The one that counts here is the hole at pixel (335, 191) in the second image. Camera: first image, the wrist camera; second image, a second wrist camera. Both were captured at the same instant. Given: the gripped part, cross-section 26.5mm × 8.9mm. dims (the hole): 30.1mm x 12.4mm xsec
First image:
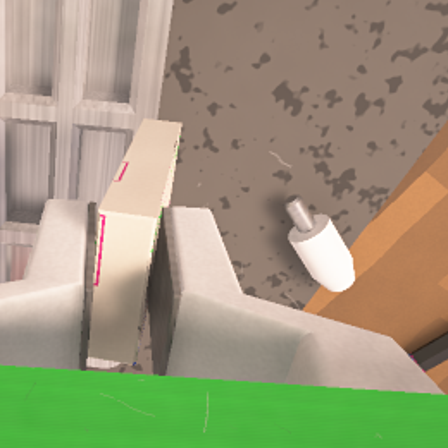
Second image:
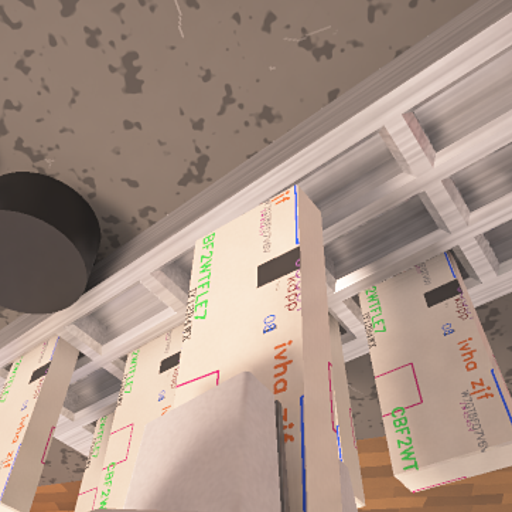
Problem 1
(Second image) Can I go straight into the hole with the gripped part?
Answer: Not yet. Tilt the gripped part's back end 2° right and 7° towards the camera, pivoting on its tip. Shift the gripped part 18.4 mm right and 6.8 mm away from the camera. Then push it straight in.
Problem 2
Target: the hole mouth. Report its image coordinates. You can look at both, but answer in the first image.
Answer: [97, 186]
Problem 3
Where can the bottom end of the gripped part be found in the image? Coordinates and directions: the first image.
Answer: [155, 175]
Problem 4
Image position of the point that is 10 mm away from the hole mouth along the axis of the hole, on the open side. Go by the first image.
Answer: [94, 201]
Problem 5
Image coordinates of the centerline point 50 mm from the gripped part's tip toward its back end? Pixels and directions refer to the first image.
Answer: [129, 256]
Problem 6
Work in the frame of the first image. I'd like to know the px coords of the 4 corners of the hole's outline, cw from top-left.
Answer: [79, 131], [125, 136], [114, 235], [72, 231]
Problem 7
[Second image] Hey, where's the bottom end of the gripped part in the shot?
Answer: [256, 225]
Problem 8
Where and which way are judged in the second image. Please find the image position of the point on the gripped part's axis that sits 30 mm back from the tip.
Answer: [251, 340]
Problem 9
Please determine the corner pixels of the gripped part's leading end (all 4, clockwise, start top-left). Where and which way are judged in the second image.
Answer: [198, 239], [296, 185], [317, 210], [221, 260]
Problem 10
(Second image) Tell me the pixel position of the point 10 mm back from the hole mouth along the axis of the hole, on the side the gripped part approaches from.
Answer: [339, 215]
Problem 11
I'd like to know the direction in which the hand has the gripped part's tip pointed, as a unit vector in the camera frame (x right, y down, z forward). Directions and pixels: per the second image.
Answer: [0.08, -0.78, 0.62]
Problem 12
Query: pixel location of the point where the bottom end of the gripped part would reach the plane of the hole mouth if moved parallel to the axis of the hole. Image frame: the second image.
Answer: [256, 177]
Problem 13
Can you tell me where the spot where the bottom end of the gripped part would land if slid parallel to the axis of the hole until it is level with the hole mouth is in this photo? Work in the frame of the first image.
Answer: [156, 146]
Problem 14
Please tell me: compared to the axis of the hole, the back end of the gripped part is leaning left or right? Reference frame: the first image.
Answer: Left
